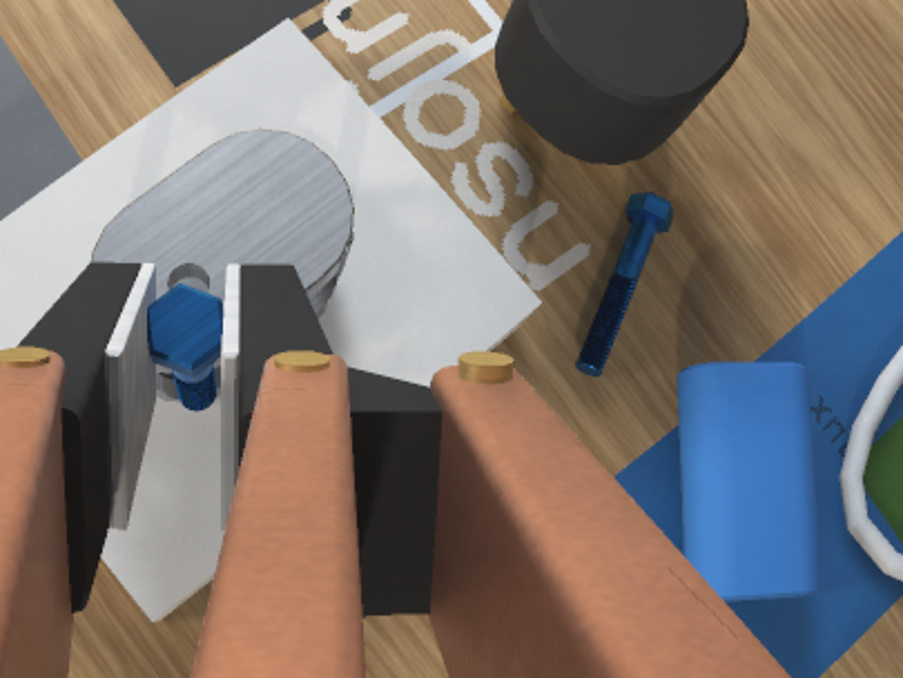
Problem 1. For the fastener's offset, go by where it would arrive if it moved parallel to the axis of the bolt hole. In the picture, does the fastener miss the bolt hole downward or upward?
It misses downward in the picture.
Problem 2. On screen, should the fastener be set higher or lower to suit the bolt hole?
higher
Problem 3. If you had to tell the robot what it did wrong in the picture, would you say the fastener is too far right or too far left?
I'd say it's too far right.
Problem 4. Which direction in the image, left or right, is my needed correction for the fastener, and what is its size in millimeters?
Left, 1.9 mm
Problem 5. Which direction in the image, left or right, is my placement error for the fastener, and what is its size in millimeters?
Right, 1.9 mm
